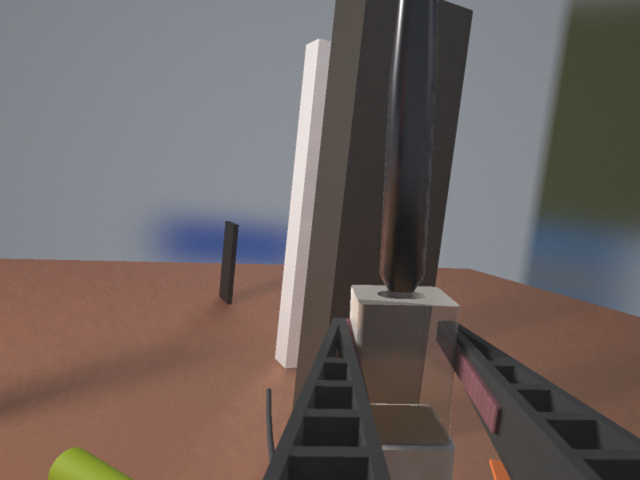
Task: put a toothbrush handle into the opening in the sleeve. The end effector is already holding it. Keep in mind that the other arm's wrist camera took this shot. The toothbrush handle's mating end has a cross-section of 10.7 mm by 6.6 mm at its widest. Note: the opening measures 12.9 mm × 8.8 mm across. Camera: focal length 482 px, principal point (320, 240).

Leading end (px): (401, 290)
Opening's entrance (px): (401, 294)
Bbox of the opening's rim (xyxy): [377, 290, 426, 299]
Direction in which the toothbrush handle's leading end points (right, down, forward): [-0.03, 0.99, 0.13]
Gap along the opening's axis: 3.9 mm

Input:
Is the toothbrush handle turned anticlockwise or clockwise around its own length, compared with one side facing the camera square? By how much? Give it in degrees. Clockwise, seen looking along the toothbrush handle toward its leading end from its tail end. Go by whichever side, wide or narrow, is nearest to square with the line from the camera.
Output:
12° anticlockwise

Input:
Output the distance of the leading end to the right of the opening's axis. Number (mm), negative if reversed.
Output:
-0.2

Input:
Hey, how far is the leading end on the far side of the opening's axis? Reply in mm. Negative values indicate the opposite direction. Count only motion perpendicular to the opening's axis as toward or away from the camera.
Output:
-11.9

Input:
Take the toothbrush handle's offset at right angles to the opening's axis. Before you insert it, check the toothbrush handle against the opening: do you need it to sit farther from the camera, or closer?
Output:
Farther

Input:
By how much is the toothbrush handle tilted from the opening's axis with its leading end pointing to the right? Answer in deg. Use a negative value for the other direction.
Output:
0

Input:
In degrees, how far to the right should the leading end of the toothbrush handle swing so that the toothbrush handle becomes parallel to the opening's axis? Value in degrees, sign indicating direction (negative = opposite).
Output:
0
